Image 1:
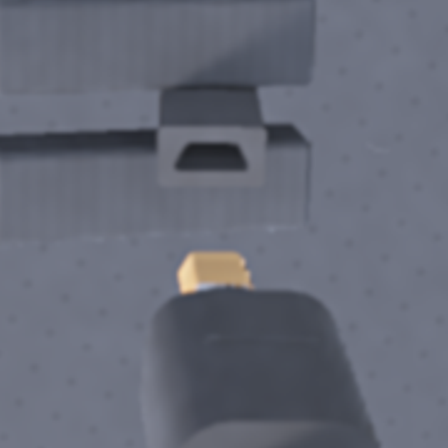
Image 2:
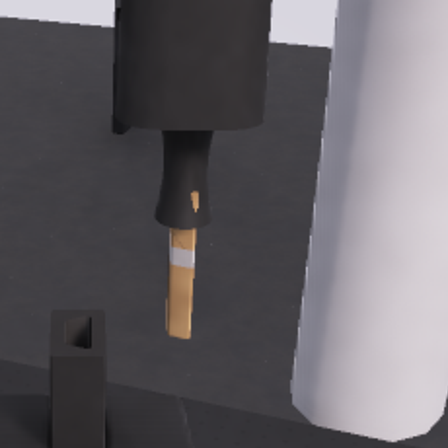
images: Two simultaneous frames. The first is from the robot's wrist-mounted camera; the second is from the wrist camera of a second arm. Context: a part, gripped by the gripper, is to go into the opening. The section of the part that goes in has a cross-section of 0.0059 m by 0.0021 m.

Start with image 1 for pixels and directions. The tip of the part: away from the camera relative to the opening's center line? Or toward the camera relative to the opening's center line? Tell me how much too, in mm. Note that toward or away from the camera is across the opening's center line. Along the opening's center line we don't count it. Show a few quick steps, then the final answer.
Image 1: tip at x=214, y=263, opening at x=211, y=156
Image 2: tip at x=177, y=326, opening at x=77, y=331
Let g be the gap along the axis, d the offset away from image 1's camera, and s the offset to the right in image 1
s ≈ -0.4 mm
In image 1 it looks 9.0 mm out along the axis: 0.31 g + 0.95 d + 0.01 s = 9.0
In image 2 it looks 0.5 mm out along the axis: 0.88 g + 0.05 d + 0.48 s = 0.5
Solving: g = 0.3 mm, d = 9.4 mm
Answer: Away, 9.4 mm
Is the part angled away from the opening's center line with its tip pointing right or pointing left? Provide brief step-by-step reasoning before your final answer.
Tip at x=214, y=263
20 mm back along its center line: x=240, y=367
If it were straight, that would be at x=221, y=368
The difference has a component of 19.0 px right
At about 13.83 px/mm, that's 19.0 / 13.83 = 1.4 mm
Its back end leans asin(1.4 / 20) = 4° that way, so its tip points left
Answer: Left
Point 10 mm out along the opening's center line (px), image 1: x=214, y=196
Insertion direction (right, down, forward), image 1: [-0.08, -0.17, 0.98]
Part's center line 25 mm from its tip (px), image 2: x=191, y=48
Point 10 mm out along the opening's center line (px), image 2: x=77, y=232
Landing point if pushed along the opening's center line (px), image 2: x=177, y=329
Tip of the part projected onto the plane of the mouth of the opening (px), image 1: x=214, y=262
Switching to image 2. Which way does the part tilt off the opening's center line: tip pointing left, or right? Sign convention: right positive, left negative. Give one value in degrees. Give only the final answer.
0
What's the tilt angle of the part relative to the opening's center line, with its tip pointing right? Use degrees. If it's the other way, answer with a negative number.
0
